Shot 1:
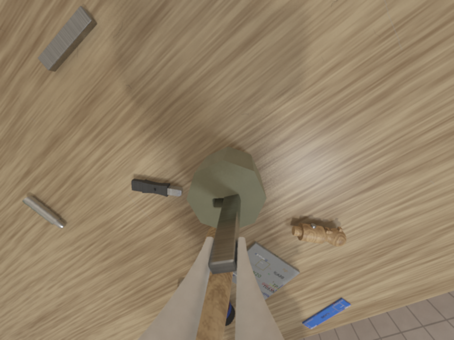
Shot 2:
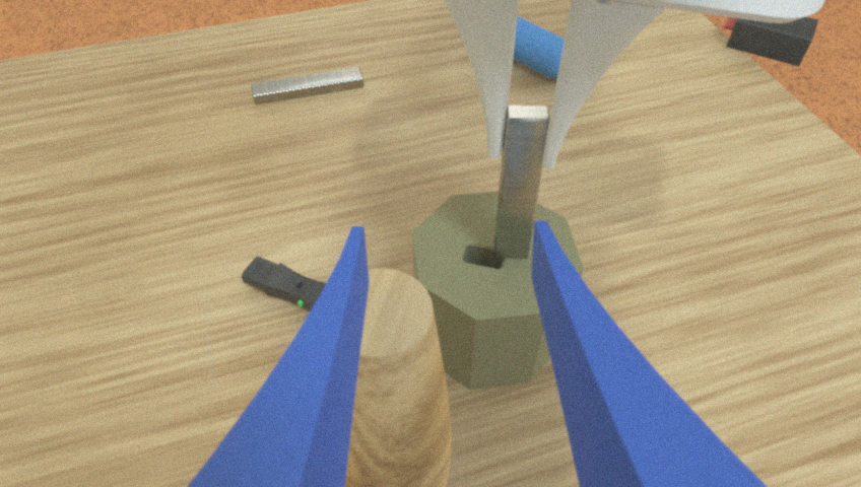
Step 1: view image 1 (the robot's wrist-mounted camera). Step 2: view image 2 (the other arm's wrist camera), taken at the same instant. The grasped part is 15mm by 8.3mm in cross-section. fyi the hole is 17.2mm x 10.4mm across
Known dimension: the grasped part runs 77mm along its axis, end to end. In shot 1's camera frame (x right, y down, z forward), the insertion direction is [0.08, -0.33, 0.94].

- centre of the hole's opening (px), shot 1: [221, 203]
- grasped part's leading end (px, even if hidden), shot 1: [232, 198]
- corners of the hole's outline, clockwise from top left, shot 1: [212, 198], [229, 198], [230, 207], [213, 208]
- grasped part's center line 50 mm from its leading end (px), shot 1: [227, 234]
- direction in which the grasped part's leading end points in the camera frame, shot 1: [0.10, -0.33, 0.94]
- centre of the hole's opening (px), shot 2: [483, 255]
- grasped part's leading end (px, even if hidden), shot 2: [510, 252]
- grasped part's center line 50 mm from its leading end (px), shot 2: [521, 168]
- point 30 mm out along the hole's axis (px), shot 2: [488, 208]
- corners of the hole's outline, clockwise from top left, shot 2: [467, 243], [505, 251], [500, 268], [462, 260]
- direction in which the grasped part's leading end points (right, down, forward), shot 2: [0.01, 0.65, 0.76]
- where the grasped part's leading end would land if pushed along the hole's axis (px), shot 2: [510, 252]
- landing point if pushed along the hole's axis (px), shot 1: [232, 198]
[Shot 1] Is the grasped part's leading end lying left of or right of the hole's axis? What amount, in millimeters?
right, 10 mm
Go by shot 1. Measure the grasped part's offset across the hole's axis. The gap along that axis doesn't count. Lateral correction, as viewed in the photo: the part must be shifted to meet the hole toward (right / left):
Left
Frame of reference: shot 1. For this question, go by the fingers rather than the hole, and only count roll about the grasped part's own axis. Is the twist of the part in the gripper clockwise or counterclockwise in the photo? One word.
counterclockwise
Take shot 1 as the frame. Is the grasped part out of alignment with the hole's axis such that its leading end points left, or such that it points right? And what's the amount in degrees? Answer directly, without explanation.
right, 0.9°
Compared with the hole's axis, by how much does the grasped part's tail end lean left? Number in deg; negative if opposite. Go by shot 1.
0.9
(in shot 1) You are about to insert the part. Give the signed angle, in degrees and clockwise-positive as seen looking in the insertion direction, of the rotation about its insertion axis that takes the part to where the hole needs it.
+13.1°
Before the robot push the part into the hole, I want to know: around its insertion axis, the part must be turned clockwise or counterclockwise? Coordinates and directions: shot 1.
Clockwise
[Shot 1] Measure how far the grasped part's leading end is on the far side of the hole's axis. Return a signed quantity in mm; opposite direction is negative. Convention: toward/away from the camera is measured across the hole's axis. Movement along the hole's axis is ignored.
-7
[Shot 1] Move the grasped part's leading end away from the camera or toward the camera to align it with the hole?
away
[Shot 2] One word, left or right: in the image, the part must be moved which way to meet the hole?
left
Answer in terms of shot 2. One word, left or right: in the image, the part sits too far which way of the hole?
right
